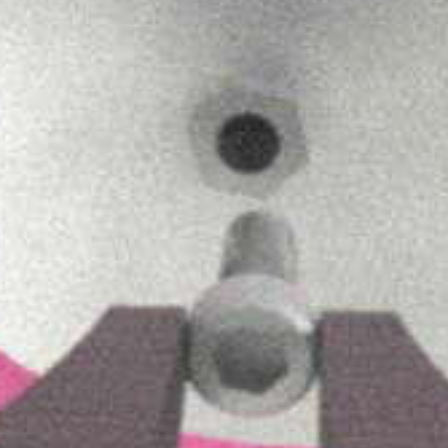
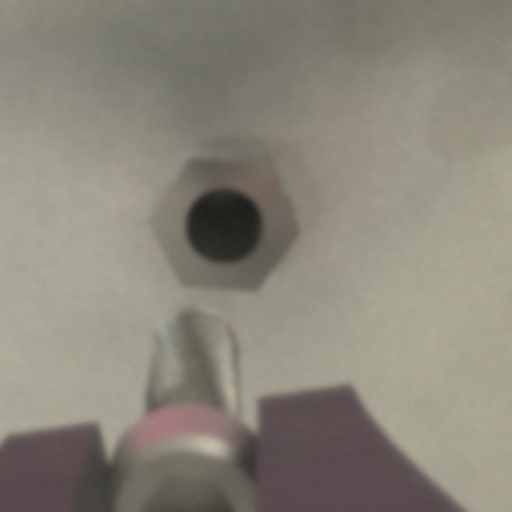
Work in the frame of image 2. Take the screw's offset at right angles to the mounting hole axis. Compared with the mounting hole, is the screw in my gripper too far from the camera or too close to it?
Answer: It's too far from the camera.
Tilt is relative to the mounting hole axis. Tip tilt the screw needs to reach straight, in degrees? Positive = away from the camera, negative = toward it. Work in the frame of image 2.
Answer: +3.2°
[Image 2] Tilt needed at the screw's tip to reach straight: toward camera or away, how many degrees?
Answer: Away, 3.2°
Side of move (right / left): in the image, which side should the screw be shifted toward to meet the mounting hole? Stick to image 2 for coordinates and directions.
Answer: Right
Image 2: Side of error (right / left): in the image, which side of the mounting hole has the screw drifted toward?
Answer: Left
